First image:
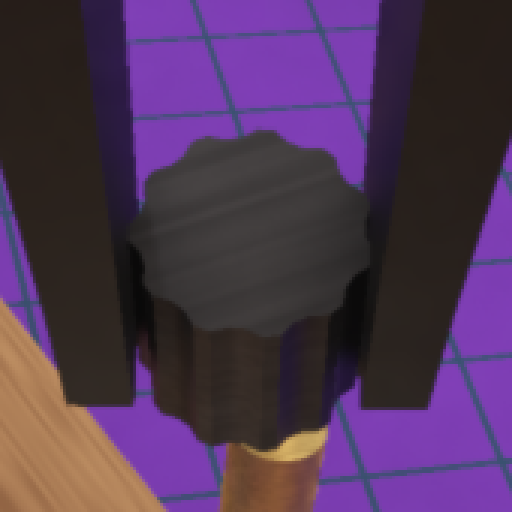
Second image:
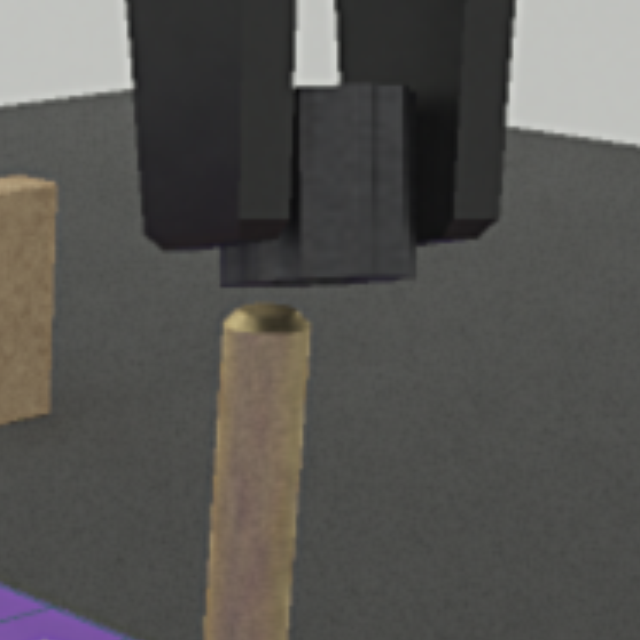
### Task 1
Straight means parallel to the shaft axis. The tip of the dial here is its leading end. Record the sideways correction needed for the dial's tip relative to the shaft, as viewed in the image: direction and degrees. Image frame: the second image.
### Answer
Left, 4°
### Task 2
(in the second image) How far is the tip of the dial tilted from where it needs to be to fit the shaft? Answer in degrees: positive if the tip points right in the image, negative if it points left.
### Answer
+4°
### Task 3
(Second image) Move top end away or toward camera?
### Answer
toward
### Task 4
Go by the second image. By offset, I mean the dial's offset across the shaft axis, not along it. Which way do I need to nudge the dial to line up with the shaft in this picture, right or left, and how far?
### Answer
Left, 4 mm
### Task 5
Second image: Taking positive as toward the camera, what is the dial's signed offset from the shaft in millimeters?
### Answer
+1 mm
